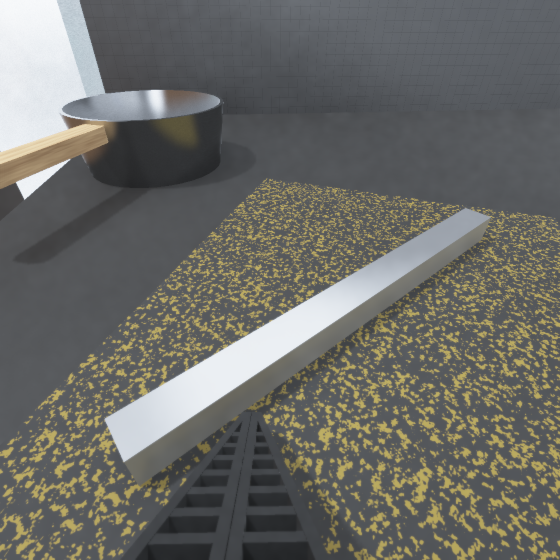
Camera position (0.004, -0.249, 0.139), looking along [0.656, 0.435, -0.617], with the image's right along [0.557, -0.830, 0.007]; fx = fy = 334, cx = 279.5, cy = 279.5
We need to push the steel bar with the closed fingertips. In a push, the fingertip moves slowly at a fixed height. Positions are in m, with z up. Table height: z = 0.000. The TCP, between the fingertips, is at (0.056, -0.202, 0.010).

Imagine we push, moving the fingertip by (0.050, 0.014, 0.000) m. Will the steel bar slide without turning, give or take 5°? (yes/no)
no
